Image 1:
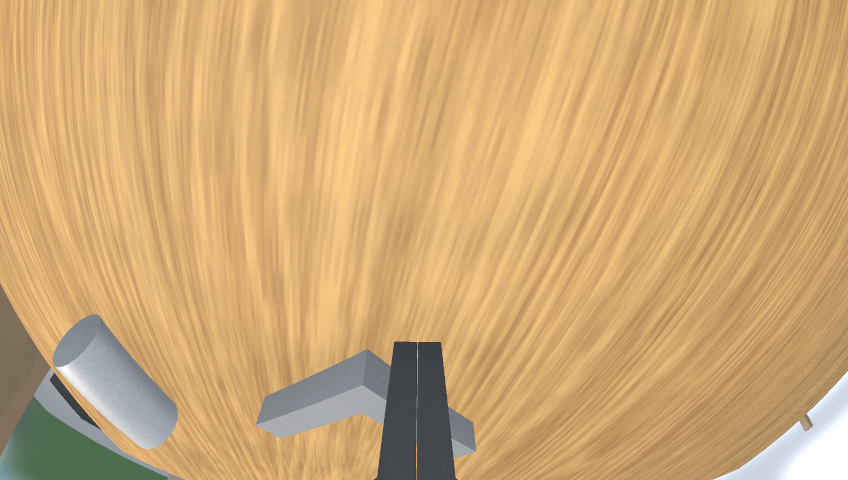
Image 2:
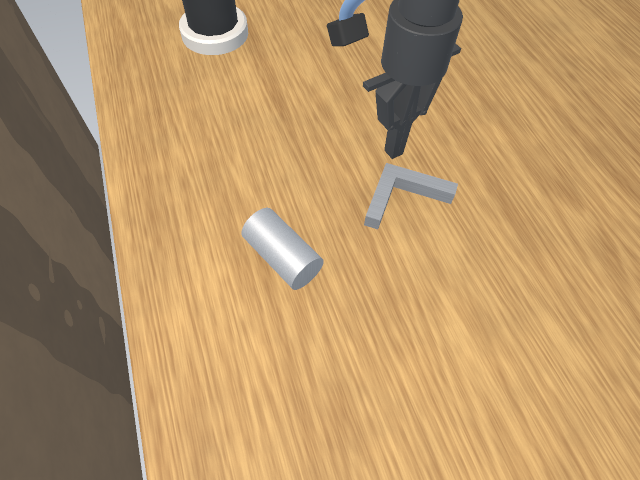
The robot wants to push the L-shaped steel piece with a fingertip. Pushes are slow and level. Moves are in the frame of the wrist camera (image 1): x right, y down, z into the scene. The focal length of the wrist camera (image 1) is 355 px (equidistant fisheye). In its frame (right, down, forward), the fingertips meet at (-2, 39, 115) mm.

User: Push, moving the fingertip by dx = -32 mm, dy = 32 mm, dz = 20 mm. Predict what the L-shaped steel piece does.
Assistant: It slides, and turns counterclockwise by about 30° (seen from above).
